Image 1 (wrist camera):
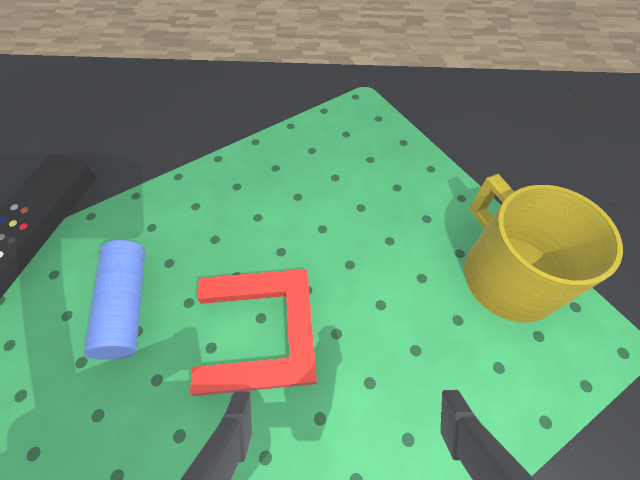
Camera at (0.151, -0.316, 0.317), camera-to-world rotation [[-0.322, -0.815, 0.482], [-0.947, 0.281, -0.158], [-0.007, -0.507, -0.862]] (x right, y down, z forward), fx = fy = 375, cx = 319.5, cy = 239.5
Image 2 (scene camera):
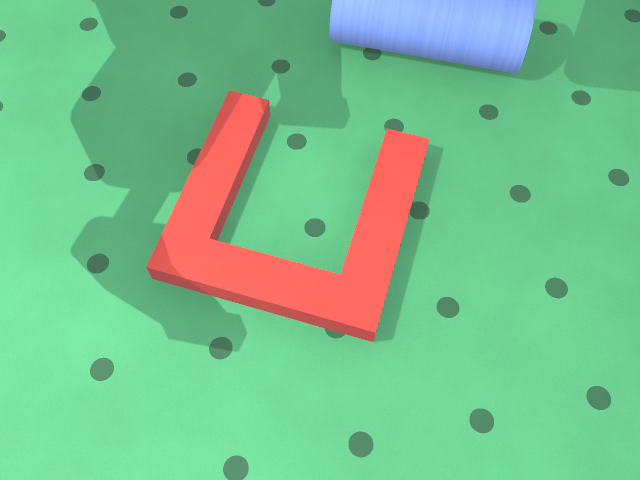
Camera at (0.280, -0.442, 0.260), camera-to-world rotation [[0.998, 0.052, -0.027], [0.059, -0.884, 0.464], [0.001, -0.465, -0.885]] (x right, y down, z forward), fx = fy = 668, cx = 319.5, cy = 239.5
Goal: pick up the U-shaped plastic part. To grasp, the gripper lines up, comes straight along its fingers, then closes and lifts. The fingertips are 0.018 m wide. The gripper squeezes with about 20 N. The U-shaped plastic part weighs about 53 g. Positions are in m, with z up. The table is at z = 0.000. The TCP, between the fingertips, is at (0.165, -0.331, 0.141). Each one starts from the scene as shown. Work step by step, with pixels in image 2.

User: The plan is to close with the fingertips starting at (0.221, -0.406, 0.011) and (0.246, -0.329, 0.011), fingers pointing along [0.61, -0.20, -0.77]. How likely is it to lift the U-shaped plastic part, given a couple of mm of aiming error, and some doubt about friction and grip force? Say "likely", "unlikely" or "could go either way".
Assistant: Open fingertips: (159, 465) and (251, 273)
Their height above the table: 0.011 m
Way in: a finger hits the U-shaped plastic part at (230, 251).
Answer: unlikely

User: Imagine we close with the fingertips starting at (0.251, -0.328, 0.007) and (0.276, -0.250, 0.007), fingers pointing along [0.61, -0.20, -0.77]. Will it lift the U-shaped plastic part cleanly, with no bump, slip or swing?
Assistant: Open fingertips: (265, 275) and (333, 128)
Their height above the table: 0.007 m
Way in: a finger hits the U-shaped plastic part at (222, 271).
Answer: No

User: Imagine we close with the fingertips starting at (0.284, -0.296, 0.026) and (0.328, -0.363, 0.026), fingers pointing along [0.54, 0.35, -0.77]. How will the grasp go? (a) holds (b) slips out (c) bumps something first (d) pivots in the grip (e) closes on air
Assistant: Open fingertips: (348, 190) and (464, 354)
Their height above the table: 0.026 m
Way in: clear.
Between the pads: nothing. They close 0.011 m short of it.
Answer: e
